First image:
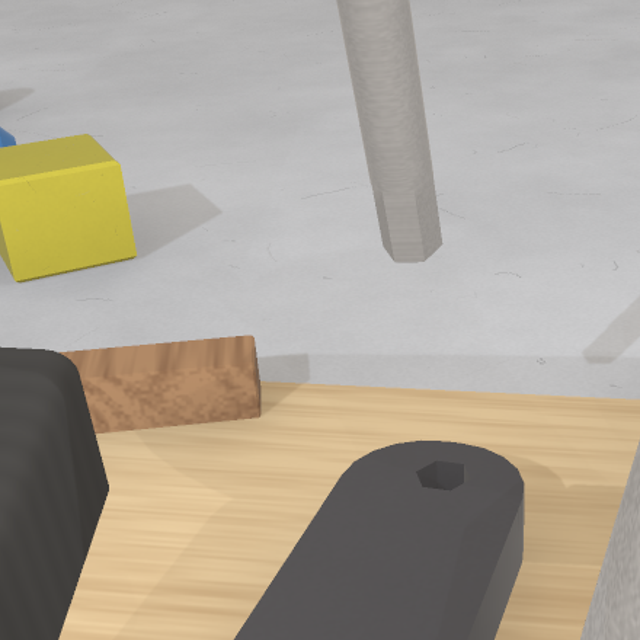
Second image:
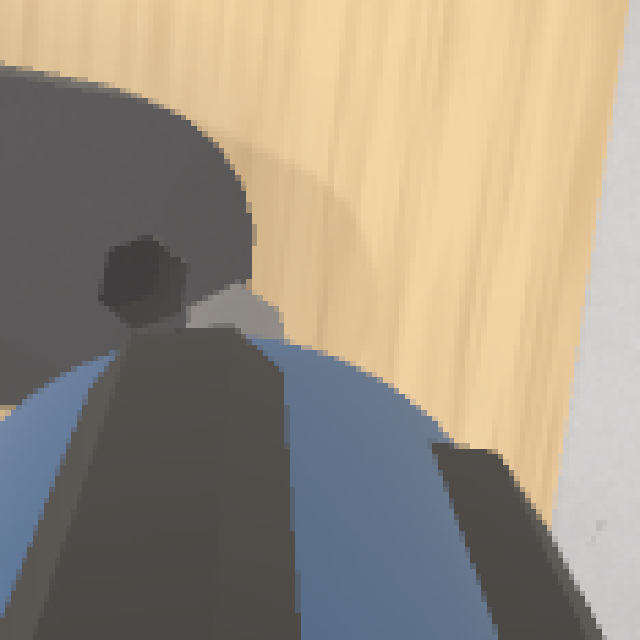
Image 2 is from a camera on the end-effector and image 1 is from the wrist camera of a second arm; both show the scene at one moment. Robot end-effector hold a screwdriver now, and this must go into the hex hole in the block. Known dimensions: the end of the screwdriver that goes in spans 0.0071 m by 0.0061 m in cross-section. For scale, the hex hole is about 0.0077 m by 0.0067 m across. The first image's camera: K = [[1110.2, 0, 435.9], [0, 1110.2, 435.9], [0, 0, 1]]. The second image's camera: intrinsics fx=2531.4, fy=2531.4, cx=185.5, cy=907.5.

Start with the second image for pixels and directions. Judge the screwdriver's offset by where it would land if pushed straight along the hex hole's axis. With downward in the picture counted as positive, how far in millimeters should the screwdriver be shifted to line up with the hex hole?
+2.4 mm
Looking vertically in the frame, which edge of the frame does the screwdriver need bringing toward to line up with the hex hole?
The bottom edge
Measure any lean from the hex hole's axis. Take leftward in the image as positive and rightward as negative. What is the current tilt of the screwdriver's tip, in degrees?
-16°
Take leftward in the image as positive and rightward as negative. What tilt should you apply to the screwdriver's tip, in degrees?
16°
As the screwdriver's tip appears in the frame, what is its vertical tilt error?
Tip tilted down
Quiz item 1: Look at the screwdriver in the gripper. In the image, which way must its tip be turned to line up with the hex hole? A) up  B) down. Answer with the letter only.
A
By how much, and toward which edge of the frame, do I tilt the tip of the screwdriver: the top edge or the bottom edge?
4° toward the top edge
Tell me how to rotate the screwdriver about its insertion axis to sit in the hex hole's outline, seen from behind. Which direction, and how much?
Clockwise, 9 degrees
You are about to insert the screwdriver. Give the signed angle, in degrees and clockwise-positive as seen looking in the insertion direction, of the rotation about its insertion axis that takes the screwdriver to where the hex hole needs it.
+9°
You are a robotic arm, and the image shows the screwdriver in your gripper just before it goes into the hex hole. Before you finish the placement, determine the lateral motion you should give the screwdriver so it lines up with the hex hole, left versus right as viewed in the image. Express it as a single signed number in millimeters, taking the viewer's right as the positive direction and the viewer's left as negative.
+1.8 mm
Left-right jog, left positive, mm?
-1.8 mm
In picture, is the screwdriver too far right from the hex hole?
No
